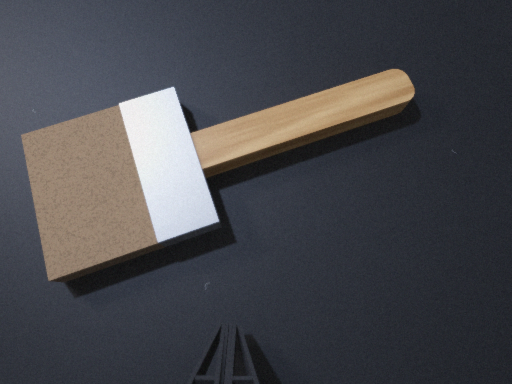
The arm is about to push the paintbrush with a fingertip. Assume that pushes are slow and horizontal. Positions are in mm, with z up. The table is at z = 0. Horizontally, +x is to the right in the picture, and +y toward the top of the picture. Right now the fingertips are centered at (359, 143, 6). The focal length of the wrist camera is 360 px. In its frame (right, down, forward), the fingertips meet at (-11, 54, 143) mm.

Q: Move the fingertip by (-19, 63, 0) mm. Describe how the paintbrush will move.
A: It slides along with almost no turn.

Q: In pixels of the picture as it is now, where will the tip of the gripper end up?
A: (190, 178)
